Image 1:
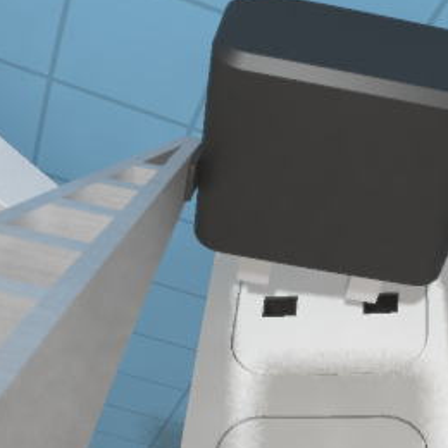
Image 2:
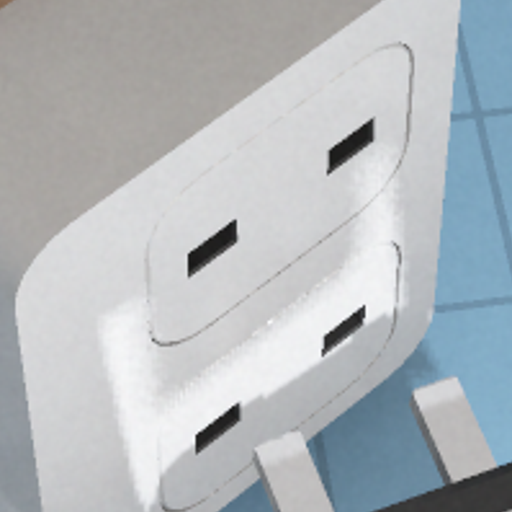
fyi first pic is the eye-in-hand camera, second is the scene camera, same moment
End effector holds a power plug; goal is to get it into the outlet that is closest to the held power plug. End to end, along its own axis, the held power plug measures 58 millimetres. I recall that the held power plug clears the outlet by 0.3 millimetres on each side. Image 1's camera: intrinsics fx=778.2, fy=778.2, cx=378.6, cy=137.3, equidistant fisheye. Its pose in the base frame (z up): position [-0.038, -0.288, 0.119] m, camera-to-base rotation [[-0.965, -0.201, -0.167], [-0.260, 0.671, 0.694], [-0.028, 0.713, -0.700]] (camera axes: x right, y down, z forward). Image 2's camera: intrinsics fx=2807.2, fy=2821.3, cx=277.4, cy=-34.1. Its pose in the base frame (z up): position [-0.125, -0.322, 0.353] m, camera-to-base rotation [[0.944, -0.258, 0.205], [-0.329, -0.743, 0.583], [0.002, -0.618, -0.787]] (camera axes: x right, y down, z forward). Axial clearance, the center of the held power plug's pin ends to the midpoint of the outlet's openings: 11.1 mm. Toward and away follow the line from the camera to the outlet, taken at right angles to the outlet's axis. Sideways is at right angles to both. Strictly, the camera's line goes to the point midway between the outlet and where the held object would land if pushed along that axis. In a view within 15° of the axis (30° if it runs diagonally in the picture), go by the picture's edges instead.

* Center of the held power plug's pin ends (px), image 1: x=306, y=285
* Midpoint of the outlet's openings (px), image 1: x=329, y=304
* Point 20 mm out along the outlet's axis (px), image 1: x=312, y=250
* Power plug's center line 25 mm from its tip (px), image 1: x=328, y=197
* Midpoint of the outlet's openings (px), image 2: x=281, y=378
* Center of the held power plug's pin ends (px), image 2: x=353, y=414
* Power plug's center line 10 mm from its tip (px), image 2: x=383, y=483
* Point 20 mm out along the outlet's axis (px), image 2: x=384, y=482
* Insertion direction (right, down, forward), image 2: [-0.66, -0.59, 0.46]
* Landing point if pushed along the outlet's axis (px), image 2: x=296, y=357
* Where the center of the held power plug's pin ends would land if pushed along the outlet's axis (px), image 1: x=316, y=314
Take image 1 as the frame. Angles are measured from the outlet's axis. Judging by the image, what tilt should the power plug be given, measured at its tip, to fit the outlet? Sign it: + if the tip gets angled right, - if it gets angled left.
21°
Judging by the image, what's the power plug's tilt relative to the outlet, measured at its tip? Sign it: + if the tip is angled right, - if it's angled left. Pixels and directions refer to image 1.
-21°
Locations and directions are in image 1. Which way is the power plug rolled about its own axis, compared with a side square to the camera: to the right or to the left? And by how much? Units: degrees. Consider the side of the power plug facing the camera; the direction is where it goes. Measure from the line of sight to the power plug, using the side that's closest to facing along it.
5° right
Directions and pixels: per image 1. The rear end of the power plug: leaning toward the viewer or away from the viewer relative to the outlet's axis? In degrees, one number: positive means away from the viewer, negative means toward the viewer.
+1
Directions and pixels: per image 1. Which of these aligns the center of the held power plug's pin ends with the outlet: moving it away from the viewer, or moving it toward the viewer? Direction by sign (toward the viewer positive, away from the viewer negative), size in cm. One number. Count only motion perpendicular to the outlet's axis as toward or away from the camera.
-0.1
